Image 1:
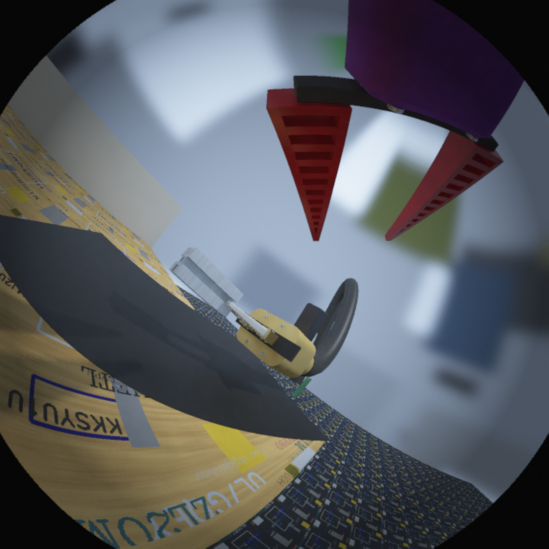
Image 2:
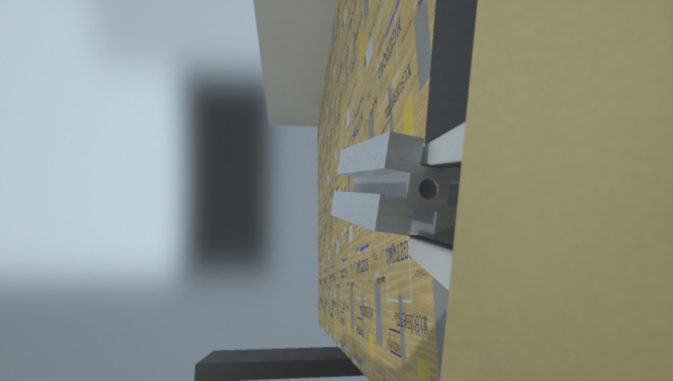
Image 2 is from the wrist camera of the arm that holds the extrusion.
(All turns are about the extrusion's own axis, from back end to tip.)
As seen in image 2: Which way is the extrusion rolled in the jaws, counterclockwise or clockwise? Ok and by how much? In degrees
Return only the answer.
3° clockwise

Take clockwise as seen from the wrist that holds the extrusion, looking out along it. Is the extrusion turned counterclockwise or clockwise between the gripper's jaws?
Clockwise

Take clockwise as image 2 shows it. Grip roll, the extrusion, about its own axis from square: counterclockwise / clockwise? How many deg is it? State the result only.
3° clockwise
